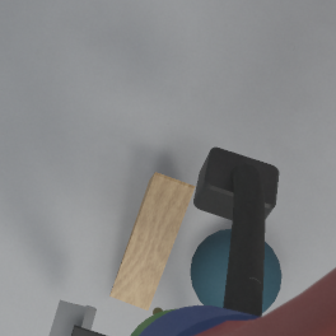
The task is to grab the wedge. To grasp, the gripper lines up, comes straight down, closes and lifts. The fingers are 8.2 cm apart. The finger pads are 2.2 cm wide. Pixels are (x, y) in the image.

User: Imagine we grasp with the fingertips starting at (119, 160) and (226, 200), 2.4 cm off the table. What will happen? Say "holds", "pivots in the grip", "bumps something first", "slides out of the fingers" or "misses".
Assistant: holds
